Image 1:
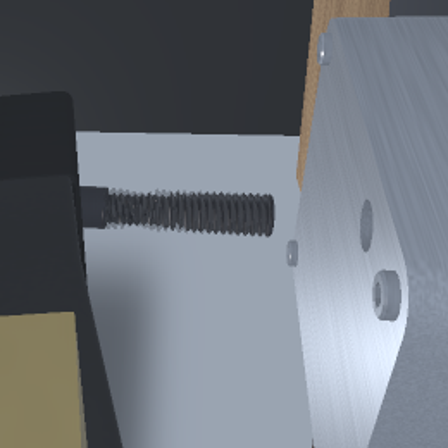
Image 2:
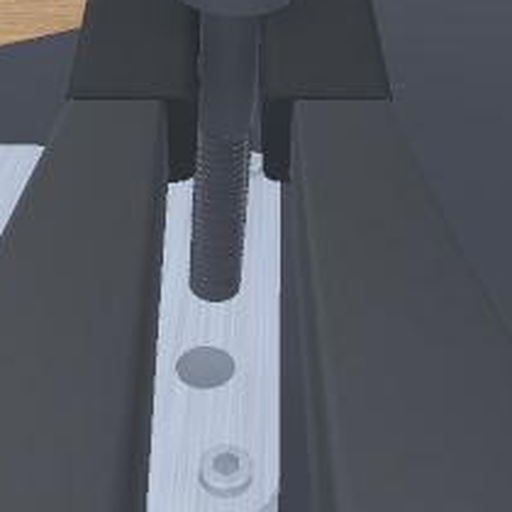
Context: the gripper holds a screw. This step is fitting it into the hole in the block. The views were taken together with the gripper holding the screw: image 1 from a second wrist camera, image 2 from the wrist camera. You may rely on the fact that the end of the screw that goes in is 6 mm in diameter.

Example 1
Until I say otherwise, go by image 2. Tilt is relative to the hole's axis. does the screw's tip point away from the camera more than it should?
yes

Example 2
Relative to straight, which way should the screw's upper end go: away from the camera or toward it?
Its upper end should go away from the camera.

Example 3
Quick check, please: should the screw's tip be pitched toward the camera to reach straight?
Yes

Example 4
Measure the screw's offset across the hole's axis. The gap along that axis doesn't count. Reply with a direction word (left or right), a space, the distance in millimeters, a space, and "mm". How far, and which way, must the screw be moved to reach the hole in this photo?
left 1 mm

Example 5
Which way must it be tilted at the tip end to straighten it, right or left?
right

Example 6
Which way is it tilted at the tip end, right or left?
left

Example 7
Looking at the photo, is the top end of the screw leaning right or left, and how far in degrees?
Right, 3°
